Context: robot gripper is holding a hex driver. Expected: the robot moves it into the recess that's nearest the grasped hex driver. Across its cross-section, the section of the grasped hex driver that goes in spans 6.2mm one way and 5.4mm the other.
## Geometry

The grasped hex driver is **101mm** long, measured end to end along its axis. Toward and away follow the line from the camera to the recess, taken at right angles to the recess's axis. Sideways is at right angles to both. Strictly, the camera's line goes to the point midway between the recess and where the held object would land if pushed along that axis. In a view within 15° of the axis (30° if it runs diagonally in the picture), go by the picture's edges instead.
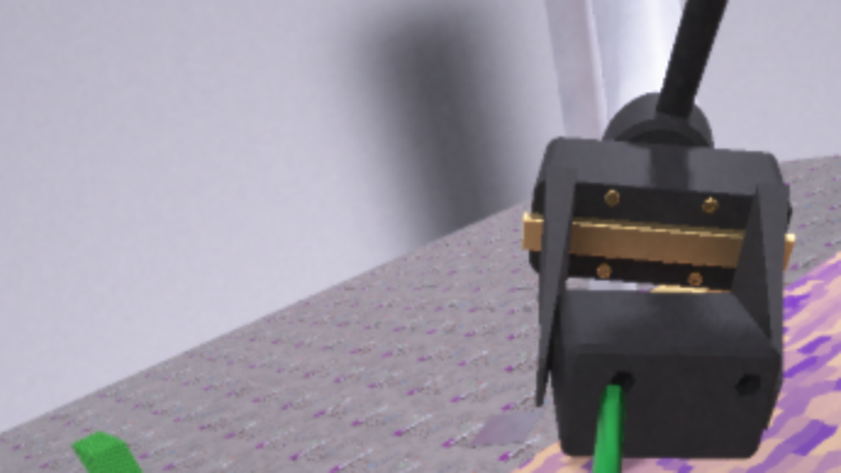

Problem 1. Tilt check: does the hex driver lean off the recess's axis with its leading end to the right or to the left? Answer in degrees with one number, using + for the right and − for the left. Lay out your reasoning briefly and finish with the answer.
Leading end at (613, 395)
30 mm back along its center line: (608, 452)
If it were straight, that would be at (629, 452)
The difference has a component of 20.3 px to the left
At about 4.65 px/mm, that's 20.3 / 4.65 = 4.4 mm
Its back end leans asin(4.4 / 30) = 8° that way, so its leading end points to the right
So: +8
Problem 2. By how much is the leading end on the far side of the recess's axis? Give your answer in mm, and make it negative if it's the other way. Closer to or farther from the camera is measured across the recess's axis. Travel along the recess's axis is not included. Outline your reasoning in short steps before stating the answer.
Leading end at (613, 395), recess at (622, 383)
Gap along the axis ≈ 7.8 mm
Pushed straight in, it lands at (609, 382)
Its miss has a component of 5.4 px nearer to the camera
Scale that way ≈ 3.62 px/mm
Offset = 5.4 / 3.62 = 1.5 mm
So: -1.5
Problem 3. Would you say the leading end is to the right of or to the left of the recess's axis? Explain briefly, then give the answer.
Leading end at (613, 395), recess at (622, 383)
Gap along the axis ≈ 7.8 mm
Pushed straight in, it lands at (609, 382)
Its miss has a component of 12.0 px to the left
Scale that way ≈ 3.98 px/mm
Offset = 12.0 / 3.98 = 3.0 mm
So: Left
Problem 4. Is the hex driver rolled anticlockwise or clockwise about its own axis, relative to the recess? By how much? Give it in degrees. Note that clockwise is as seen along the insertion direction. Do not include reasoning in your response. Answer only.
Anticlockwise, 3 degrees
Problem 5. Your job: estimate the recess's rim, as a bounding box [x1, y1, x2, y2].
[609, 372, 634, 394]
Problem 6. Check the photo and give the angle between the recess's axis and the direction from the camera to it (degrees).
25 degrees
